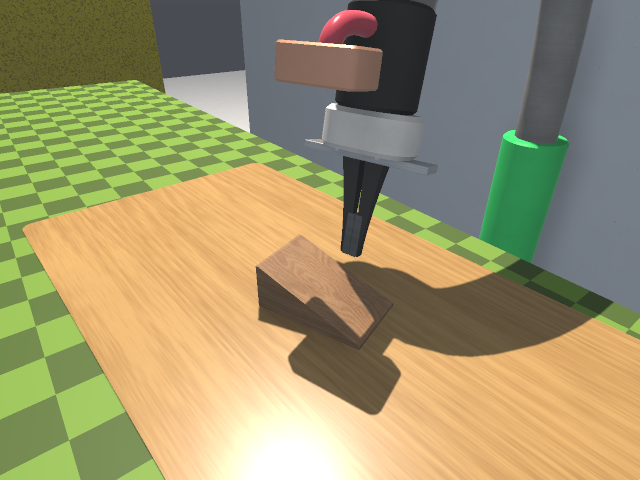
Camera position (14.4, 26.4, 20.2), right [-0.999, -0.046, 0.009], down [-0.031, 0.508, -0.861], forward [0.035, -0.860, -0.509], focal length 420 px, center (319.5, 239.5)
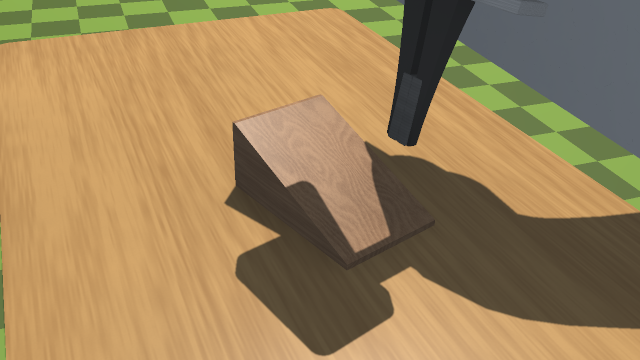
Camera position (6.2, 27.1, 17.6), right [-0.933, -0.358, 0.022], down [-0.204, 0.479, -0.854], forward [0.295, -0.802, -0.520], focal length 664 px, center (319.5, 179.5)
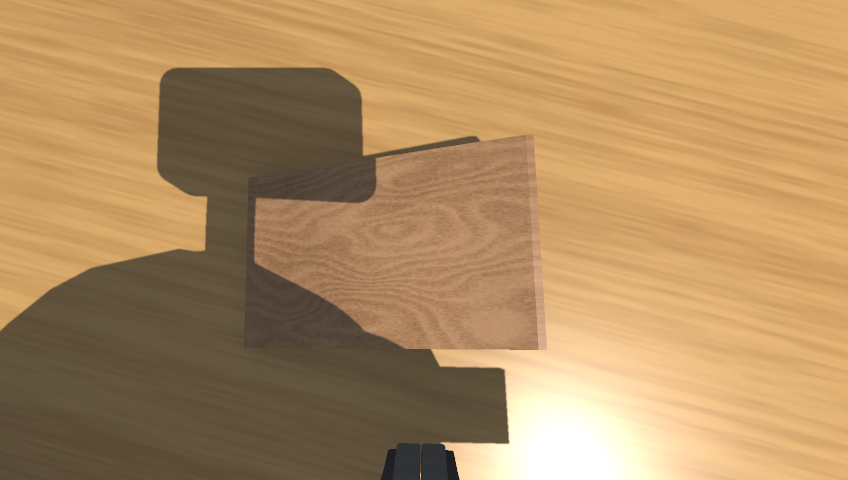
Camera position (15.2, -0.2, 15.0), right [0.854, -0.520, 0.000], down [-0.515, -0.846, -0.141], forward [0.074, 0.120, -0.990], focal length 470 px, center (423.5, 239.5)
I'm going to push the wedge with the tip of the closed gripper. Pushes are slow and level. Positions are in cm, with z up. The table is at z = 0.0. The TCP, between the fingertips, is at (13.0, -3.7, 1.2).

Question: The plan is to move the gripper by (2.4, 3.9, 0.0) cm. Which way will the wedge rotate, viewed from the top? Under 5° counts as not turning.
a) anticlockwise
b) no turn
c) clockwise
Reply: b

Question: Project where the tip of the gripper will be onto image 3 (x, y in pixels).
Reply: (422, 291)

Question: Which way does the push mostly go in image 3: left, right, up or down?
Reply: up

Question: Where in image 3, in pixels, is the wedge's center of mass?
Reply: (418, 252)

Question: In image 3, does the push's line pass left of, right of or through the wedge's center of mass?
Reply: Through it
